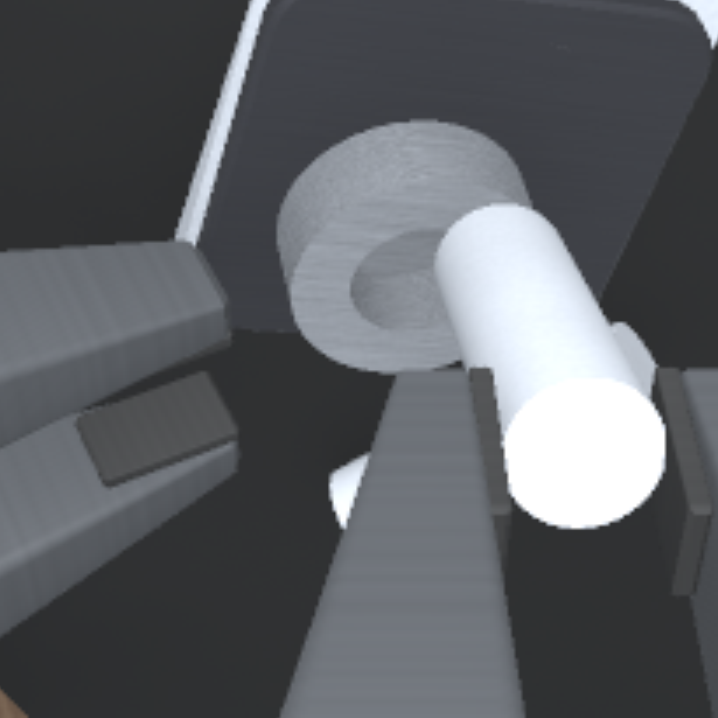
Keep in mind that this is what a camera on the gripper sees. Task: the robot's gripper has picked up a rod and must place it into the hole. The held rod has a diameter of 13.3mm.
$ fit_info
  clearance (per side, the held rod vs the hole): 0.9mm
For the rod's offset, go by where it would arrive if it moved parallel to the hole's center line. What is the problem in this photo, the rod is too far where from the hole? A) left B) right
B
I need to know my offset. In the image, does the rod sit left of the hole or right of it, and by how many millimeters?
Right of it, 8.4 mm
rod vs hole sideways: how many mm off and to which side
8.4 mm, right
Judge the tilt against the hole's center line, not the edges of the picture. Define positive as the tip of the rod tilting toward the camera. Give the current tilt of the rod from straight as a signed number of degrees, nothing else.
-24
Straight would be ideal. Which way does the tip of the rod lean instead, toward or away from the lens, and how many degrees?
Away from the lens, 24°
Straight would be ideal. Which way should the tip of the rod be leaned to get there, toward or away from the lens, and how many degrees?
Toward the lens, 24°
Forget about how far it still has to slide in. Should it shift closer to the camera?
No
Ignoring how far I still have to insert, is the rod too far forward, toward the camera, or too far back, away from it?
It's too far forward.
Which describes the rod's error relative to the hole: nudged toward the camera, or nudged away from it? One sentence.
It's nudged toward the camera.
